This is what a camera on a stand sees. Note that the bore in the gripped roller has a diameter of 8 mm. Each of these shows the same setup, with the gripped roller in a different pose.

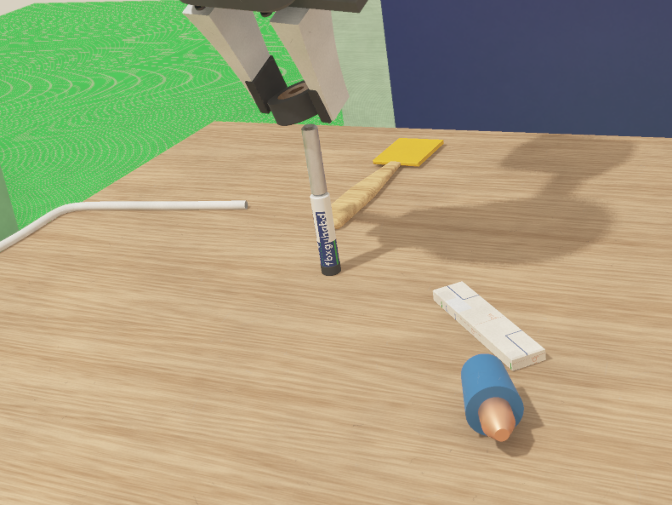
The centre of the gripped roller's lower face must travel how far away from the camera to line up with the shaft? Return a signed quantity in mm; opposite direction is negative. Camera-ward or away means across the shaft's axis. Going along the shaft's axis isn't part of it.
-3.2
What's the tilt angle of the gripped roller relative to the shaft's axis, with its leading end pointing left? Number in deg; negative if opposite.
-15
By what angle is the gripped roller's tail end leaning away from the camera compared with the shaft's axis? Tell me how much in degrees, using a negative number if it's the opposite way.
+3
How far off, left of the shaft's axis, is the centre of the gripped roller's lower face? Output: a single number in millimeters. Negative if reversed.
+0.4
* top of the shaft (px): (309, 125)
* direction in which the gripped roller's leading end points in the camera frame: [0.38, 0.84, 0.38]
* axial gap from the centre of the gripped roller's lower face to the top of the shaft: 5.4 mm

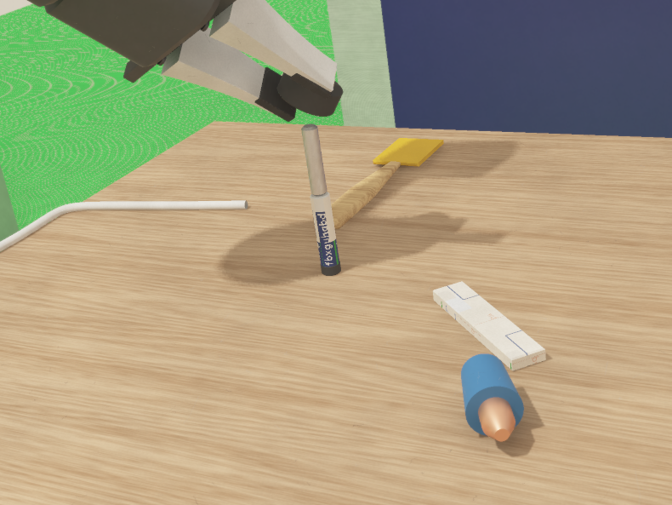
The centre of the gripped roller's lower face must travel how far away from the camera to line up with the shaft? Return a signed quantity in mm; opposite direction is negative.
-7.6
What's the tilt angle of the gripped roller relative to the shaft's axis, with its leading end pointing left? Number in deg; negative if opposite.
+31
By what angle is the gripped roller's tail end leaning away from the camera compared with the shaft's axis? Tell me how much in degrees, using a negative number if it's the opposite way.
-8
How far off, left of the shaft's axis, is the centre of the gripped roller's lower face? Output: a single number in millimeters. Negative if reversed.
0.0
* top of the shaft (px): (309, 125)
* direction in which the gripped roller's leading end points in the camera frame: [-0.41, 0.79, 0.45]
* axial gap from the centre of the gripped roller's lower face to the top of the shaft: 9.4 mm
